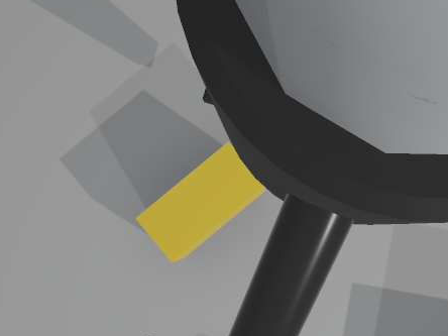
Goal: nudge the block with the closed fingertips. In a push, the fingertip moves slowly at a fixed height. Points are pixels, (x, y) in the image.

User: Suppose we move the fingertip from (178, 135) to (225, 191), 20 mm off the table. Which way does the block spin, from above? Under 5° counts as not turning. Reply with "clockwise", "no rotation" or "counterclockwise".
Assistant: clockwise
